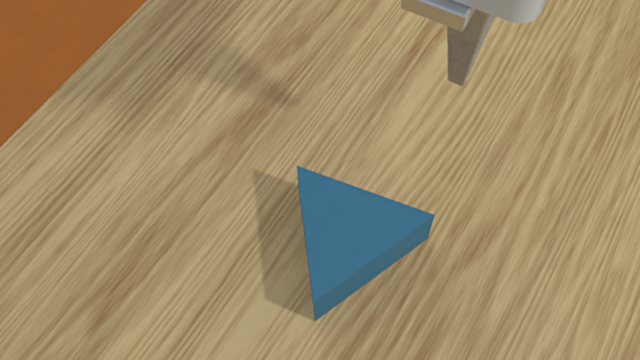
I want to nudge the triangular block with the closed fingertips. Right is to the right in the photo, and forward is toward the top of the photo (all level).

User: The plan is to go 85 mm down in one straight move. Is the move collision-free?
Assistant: No
